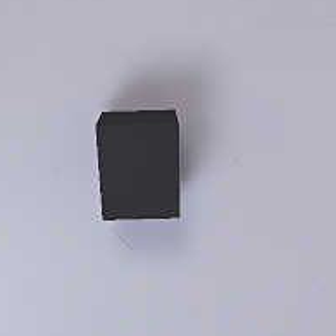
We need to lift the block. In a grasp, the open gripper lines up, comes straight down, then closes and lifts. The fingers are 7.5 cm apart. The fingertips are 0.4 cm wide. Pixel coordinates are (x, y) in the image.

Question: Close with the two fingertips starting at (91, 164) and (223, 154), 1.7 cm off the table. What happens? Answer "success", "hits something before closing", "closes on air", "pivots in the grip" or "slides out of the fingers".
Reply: success
